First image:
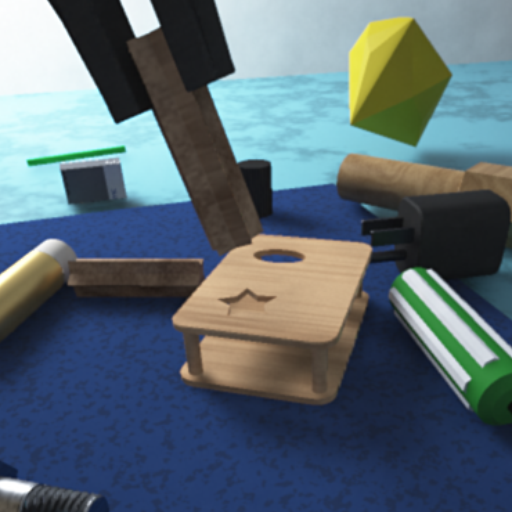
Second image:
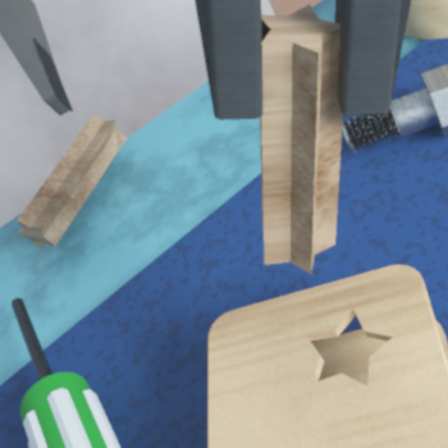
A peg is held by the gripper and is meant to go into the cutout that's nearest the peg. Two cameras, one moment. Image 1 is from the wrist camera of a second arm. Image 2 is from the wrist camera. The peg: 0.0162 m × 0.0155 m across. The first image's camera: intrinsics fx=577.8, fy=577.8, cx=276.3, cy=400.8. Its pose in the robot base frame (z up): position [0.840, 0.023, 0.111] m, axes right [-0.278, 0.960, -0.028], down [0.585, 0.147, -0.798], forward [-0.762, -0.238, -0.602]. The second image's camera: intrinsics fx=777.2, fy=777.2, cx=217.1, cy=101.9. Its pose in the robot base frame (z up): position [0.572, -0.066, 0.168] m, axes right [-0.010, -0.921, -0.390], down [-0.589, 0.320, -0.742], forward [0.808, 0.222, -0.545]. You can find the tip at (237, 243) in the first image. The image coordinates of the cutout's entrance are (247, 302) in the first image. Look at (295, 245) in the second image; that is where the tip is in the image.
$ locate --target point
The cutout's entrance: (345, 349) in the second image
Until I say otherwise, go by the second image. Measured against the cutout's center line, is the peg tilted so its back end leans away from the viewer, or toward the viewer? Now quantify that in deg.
Toward, 6°

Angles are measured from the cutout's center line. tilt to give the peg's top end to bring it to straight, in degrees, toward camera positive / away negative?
-6°

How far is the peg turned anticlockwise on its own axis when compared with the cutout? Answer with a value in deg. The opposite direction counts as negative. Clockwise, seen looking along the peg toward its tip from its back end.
-1

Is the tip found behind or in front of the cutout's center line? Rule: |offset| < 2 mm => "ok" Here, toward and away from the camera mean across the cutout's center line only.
Behind

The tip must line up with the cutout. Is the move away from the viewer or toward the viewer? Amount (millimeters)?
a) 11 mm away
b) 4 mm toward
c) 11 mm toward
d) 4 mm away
c
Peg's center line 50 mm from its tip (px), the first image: (159, 55)
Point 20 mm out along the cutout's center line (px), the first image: (243, 243)
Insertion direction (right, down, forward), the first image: [0.03, 0.80, 0.60]
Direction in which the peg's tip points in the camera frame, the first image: [0.35, 0.81, 0.48]
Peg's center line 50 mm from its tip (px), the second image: (298, 50)
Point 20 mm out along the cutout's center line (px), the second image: (317, 294)
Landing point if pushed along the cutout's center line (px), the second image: (330, 313)
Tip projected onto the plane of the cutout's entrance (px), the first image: (242, 318)

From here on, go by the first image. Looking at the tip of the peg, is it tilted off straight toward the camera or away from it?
Toward

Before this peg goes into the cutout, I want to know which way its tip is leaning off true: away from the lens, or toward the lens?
Toward the lens
